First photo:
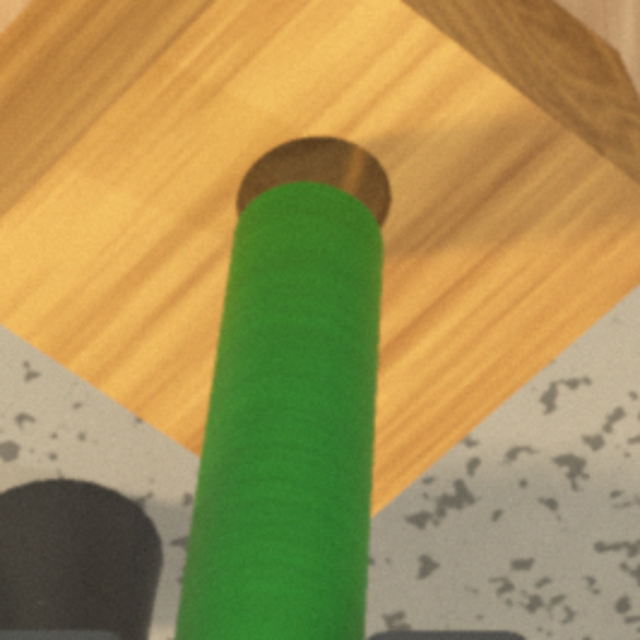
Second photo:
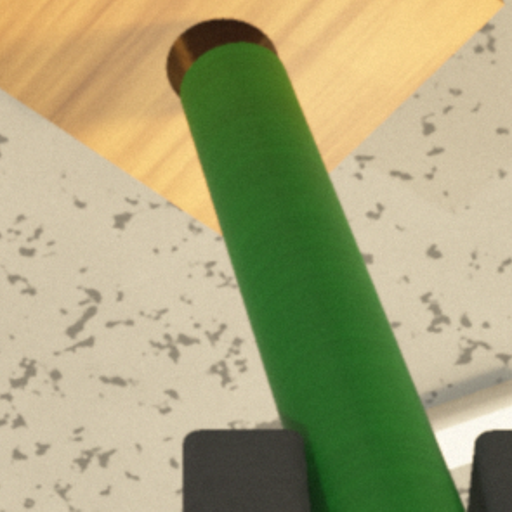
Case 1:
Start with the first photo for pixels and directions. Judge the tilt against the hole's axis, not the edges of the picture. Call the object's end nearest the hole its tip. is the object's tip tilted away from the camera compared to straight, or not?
yes
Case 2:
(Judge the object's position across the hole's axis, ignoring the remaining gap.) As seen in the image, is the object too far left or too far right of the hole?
Too far left
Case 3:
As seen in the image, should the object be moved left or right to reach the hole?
Right
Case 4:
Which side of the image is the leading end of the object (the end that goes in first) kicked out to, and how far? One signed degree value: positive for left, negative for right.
-9°
